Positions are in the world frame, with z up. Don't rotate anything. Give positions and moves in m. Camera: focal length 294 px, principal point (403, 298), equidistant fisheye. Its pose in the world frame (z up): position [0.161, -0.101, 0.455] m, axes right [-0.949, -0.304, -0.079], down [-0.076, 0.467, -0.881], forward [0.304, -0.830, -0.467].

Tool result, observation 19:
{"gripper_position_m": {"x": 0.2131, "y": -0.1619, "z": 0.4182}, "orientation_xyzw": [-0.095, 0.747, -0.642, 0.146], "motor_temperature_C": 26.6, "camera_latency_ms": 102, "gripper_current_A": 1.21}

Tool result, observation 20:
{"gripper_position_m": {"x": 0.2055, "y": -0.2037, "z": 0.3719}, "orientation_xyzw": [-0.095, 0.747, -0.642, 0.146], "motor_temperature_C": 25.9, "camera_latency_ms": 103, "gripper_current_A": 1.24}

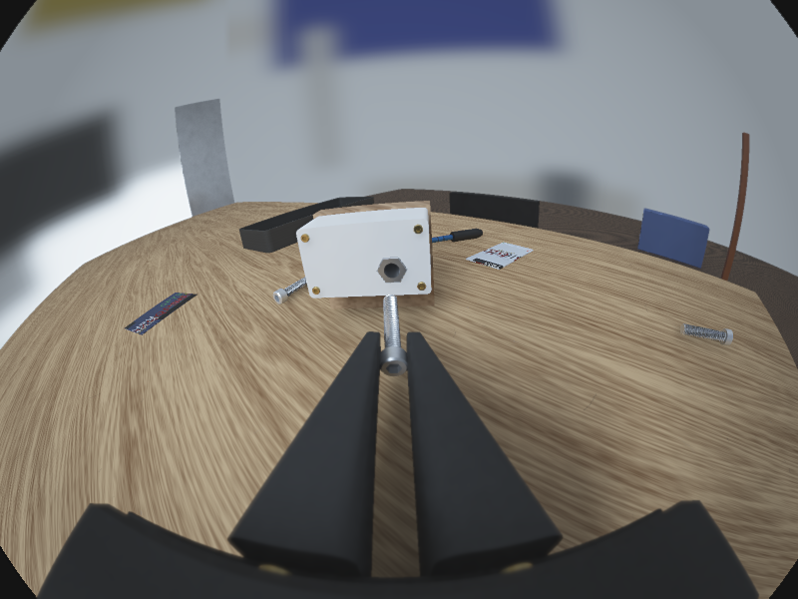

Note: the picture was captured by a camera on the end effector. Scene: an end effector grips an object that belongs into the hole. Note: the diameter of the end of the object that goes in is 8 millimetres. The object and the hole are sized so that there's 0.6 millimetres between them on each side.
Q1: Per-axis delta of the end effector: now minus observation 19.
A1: {"x": -0.0076, "y": -0.0418, "z": -0.0463}

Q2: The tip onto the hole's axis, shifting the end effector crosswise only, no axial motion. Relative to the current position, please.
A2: {"x": -0.0010, "y": -0.0002, "z": 0.0137}
